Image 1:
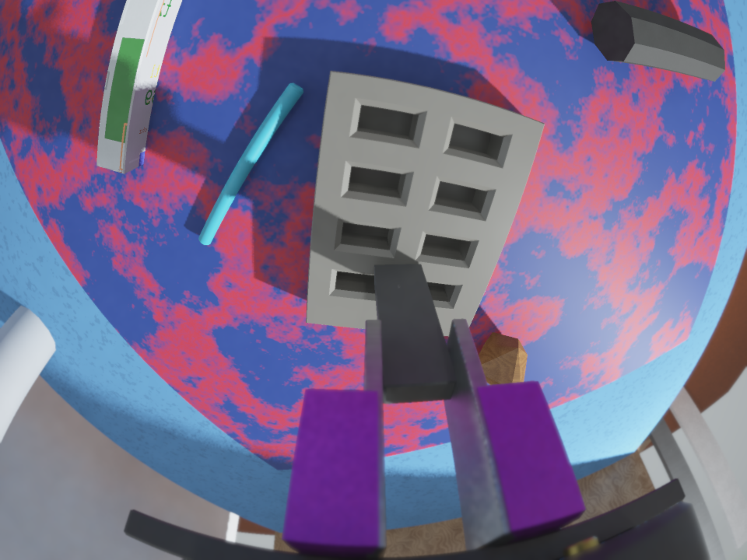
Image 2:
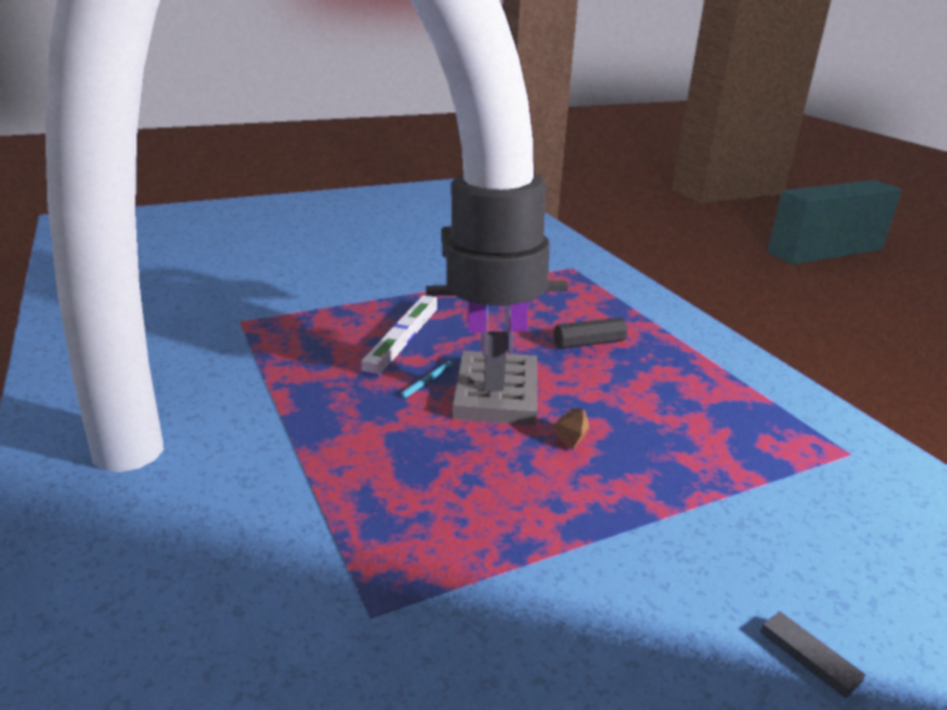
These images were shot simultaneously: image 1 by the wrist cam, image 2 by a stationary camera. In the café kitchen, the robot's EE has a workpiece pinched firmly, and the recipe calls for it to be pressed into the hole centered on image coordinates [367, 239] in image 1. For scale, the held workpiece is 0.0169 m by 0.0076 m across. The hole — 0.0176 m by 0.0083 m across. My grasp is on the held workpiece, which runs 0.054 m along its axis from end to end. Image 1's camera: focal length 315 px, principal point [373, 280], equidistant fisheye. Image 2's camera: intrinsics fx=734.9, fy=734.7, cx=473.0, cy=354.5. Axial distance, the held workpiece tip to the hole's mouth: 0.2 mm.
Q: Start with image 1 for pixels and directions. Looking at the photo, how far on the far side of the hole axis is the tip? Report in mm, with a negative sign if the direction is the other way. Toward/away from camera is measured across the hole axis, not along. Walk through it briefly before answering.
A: Image 1: tip at [397, 272], hole at [367, 239]
Image 2: tip at [493, 388], hole at [479, 381]
Let g be the gap along the axis, d the offset away from image 1's camera, and s the offset to the right in image 1
s ≈ 9.1 mm
In image 1 it looks 12.7 mm out along the axis: 0.45 g + 0.89 d - 0.08 s = 12.7
In image 2 it looks -6.2 mm out along the axis: 0.86 g - 0.5 d + 0.13 s = -6.2
Solving: g = 0.1 mm, d = 15.0 mm
Answer: 15.0
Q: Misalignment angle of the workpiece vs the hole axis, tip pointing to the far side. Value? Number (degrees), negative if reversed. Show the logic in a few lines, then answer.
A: If it were straight, the workpiece would be seen about 33° from end-on
It's seen about 33° from end-on
Its tail end leans 33 - 33 = 0°
Answer: 0
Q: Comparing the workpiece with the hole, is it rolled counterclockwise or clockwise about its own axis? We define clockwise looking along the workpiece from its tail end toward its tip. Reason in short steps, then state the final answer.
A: Across its tip, its midline runs from [375, 273] to [418, 272]
Matched to the hole, that would run from [375, 270] to [418, 275]
So it's rolled about 10° counterclockwise
Answer: counterclockwise
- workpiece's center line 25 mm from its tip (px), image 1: [405, 316]
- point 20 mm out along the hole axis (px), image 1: [368, 270]
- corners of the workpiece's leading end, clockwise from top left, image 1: [375, 265], [419, 264], [418, 279], [375, 280]
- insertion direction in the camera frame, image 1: [-0.04, -0.56, 0.83]
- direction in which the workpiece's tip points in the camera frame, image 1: [-0.04, -0.55, 0.84]
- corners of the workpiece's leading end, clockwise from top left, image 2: [484, 387], [502, 386], [503, 390], [484, 391]
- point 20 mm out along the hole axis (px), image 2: [480, 361]
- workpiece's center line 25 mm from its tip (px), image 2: [495, 363]
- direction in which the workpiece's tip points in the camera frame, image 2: [-0.04, 0.88, 0.47]
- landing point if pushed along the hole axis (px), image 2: [493, 389]
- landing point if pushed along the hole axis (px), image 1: [397, 272]
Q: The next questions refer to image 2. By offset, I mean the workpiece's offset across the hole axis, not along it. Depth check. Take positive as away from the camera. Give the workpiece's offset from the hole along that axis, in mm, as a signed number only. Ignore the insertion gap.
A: -12.2
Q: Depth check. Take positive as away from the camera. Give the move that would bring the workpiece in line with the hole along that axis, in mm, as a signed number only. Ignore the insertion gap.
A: +12.2
